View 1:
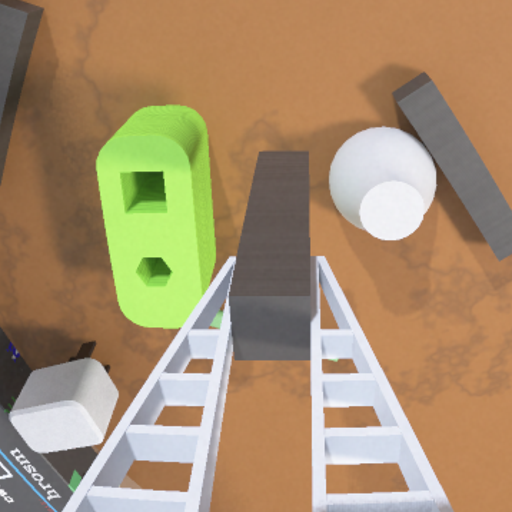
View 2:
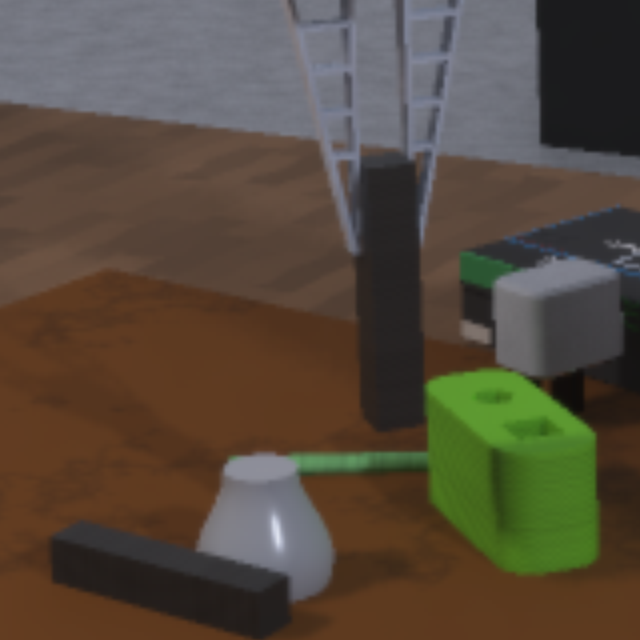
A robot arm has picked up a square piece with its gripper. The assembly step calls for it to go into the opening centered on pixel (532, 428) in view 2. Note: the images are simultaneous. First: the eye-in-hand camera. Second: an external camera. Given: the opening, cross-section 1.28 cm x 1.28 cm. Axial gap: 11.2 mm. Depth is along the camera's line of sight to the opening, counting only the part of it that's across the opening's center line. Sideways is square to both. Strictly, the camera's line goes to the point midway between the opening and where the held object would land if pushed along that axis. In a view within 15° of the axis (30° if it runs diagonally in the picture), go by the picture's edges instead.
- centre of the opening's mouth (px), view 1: (143, 192)
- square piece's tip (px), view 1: (284, 174)
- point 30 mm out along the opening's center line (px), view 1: (114, 241)
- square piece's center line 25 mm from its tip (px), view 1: (280, 216)
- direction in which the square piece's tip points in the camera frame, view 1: [0.00, -0.48, 0.88]
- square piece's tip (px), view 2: (393, 420)
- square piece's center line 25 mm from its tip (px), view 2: (389, 324)
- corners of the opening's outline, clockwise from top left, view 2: (499, 423), (545, 416), (565, 432), (518, 439)
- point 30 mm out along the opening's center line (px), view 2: (528, 315)
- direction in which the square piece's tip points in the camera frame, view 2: [0.06, 0.98, 0.20]
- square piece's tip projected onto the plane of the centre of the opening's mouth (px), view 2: (395, 463)
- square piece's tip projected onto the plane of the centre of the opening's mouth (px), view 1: (285, 159)

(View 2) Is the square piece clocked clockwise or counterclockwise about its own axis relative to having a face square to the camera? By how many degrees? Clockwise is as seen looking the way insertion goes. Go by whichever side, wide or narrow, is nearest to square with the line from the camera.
Hard to tell from this view: somewhere between 4° clockwise and 34° counterclockwise. A closer look or another angle would help.

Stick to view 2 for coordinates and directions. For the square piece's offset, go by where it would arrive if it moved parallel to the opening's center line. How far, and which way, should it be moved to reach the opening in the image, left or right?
34.5 mm right

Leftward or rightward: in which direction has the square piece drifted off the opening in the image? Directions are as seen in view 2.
Leftward

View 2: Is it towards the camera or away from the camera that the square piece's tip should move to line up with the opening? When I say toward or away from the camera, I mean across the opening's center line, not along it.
away
